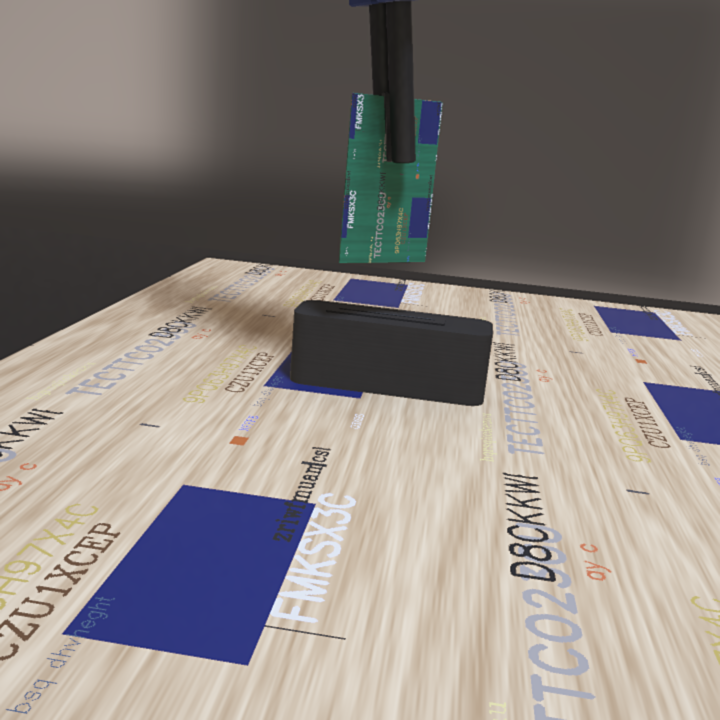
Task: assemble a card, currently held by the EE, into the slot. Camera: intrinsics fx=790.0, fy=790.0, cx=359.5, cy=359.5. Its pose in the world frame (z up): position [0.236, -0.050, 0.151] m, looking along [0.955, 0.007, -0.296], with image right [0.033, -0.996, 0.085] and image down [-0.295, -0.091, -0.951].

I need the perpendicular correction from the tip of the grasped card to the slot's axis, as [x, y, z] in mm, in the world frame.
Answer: [14.3, -4.7, 0.0]
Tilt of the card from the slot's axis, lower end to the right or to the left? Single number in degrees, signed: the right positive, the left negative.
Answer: 0
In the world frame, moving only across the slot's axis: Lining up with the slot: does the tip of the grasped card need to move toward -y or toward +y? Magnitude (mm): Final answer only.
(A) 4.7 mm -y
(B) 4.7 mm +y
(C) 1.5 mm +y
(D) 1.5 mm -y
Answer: A
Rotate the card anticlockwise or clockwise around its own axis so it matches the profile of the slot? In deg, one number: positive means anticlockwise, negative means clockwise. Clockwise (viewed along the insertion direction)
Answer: -36
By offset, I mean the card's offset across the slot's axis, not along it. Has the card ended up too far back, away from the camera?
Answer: No
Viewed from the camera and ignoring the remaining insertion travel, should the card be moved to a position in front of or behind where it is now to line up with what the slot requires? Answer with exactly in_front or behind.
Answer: behind
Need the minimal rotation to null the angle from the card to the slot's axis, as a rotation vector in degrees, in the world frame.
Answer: [0, 0, 0]
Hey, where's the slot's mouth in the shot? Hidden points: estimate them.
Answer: [386, 314]
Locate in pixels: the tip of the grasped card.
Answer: [383, 262]
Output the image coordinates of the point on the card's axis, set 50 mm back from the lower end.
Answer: [391, 168]
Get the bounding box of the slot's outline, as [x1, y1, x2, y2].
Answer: [338, 307, 434, 320]
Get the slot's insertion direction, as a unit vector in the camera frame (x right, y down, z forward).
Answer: [-0.08, 0.95, 0.30]
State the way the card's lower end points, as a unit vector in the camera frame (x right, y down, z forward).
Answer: [-0.08, 0.95, 0.30]
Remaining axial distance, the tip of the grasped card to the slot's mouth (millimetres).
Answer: 32.2 mm
